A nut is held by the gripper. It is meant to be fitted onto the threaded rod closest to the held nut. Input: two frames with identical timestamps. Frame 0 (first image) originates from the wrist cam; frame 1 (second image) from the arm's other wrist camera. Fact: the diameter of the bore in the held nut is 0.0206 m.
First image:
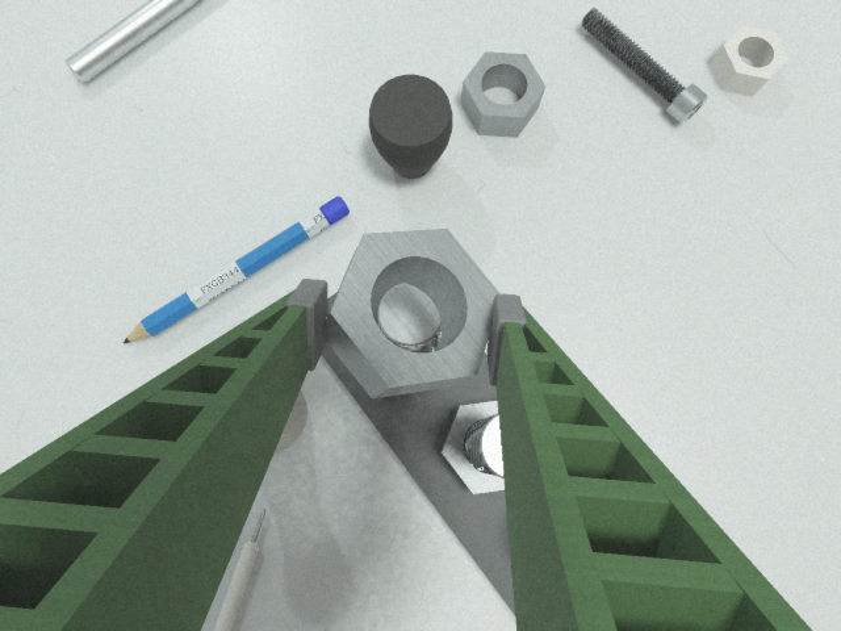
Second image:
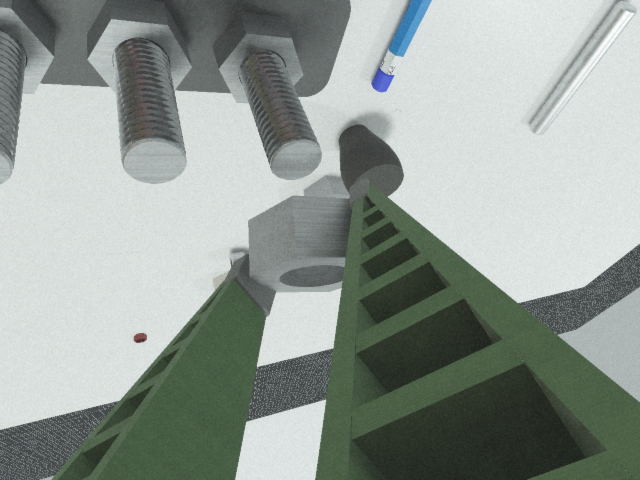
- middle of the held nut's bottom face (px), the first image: (399, 324)
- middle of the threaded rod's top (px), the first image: (410, 313)
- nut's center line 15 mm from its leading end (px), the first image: (417, 306)
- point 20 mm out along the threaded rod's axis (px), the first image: (409, 295)
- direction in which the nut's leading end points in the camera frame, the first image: [-0.28, 0.27, 0.92]
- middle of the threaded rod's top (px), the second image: (297, 162)
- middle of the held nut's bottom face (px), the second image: (310, 221)
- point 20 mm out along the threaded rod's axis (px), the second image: (313, 204)
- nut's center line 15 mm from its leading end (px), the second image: (315, 270)
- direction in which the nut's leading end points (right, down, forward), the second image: [-0.09, -0.93, 0.37]
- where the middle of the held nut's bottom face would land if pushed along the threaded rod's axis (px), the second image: (282, 144)
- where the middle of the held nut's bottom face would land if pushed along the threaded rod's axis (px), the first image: (403, 348)

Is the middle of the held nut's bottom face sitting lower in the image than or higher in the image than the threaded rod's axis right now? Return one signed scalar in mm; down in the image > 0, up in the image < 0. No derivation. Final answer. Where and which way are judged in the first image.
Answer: 11

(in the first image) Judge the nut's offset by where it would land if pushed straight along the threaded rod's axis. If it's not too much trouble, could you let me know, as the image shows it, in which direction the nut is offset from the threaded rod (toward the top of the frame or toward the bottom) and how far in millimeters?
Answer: Toward the bottom of the frame, 11 mm

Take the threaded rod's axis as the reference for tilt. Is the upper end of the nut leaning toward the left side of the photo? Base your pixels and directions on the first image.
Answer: No

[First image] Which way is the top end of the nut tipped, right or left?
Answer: It's tipped right.

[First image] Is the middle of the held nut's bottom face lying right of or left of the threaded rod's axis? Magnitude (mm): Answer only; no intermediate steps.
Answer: left, 2 mm

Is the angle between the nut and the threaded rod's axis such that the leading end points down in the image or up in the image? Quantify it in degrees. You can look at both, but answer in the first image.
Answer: down, 3 degrees

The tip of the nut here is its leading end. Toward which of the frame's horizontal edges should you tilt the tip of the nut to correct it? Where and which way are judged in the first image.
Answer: Toward the top edge

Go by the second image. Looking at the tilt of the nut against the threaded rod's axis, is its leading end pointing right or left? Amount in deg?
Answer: right, 14 degrees

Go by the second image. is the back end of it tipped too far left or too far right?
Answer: left

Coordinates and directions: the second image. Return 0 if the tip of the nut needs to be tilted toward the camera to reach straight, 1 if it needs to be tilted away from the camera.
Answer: 1

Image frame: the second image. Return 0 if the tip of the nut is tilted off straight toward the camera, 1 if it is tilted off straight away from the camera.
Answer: 0

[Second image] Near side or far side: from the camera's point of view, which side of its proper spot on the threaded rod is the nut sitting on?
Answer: Near side

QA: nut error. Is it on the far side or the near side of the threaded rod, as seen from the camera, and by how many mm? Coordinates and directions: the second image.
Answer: Near side, 10 mm
